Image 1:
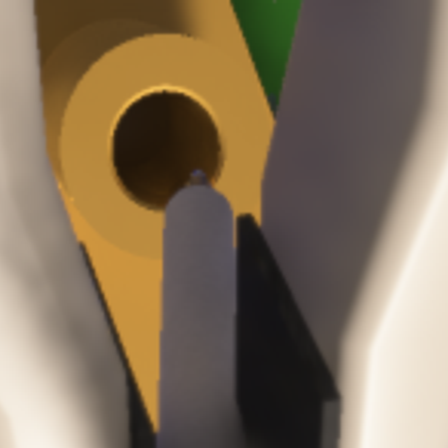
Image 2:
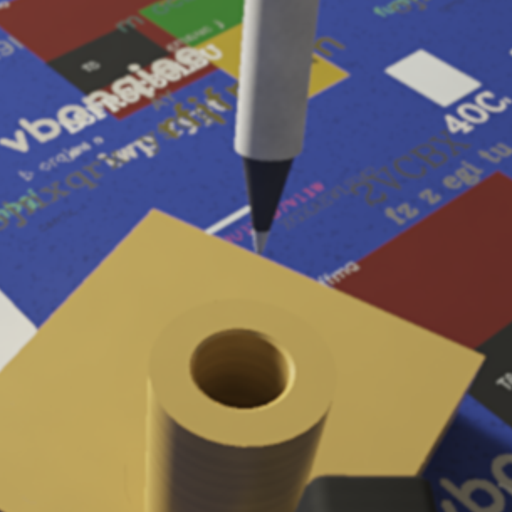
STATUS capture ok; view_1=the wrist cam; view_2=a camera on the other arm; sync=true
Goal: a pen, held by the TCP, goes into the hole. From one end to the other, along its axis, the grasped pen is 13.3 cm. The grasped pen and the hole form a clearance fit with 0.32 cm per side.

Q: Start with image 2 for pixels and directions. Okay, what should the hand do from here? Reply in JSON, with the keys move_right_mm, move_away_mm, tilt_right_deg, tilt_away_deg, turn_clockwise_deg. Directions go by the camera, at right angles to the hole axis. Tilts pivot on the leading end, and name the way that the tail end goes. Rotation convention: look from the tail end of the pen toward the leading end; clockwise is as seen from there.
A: {"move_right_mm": 0.1, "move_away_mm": 0.1, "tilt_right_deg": 3, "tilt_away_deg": -16, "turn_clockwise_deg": 0}
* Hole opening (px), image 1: (166, 149)
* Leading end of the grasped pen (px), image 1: (198, 172)
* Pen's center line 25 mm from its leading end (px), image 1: (199, 262)
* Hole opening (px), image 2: (241, 368)
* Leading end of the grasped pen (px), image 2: (259, 253)
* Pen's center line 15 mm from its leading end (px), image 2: (269, 138)
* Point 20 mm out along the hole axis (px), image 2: (256, 273)
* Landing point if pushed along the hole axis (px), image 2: (241, 368)
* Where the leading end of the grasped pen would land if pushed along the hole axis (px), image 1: (167, 149)
